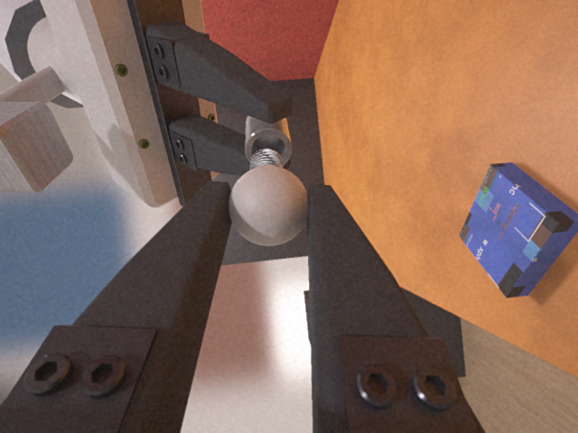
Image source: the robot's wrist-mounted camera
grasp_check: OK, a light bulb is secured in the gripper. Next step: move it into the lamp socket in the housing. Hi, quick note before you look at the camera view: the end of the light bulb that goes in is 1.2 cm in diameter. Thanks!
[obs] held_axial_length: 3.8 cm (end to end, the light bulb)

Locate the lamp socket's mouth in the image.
(268, 151)

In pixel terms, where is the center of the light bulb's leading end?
(266, 162)

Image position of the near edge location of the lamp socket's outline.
(267, 134)

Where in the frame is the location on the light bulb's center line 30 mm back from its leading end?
(269, 213)

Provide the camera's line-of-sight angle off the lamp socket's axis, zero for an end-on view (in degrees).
28 degrees

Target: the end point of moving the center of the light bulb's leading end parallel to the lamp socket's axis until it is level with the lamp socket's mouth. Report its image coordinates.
(265, 154)

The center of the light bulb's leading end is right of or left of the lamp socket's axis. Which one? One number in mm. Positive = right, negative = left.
-1.1

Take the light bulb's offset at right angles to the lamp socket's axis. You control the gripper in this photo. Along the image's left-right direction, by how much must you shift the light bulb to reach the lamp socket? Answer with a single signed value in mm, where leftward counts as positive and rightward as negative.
-1.1 mm

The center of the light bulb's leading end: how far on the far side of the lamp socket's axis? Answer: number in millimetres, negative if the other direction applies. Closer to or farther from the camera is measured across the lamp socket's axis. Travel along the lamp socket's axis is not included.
1.6

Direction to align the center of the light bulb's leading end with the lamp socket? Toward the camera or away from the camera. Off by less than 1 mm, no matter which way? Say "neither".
toward

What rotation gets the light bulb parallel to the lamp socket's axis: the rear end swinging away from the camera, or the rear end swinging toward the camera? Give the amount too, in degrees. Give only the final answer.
away, 1 degree
